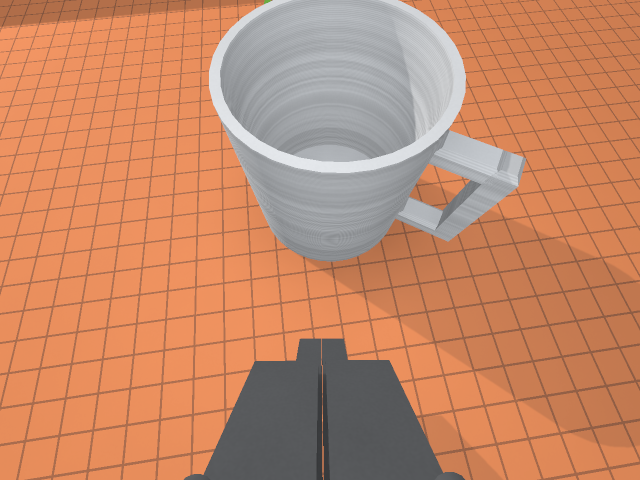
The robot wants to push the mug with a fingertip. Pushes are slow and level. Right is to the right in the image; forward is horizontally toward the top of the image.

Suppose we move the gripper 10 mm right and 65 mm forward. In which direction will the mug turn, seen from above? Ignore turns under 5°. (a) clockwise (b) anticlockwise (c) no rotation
c
